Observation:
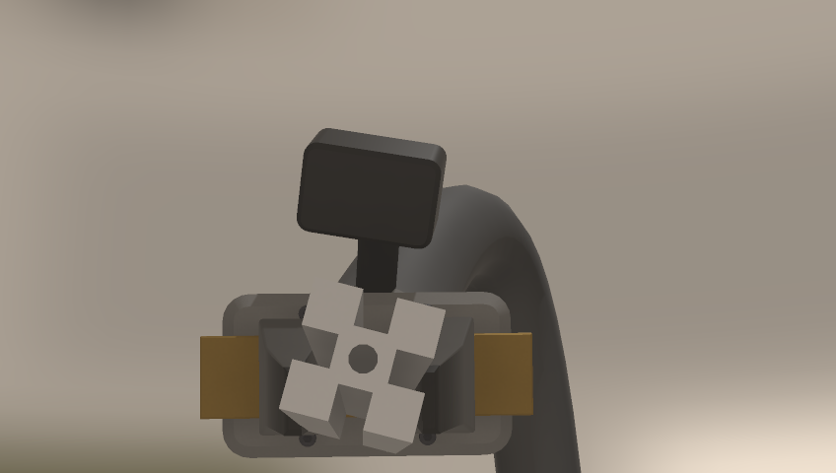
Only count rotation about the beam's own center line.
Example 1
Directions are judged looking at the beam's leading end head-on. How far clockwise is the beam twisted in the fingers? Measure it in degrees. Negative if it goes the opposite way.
15
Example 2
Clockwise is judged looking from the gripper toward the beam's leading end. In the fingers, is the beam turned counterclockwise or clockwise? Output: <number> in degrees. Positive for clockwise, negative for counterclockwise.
-15
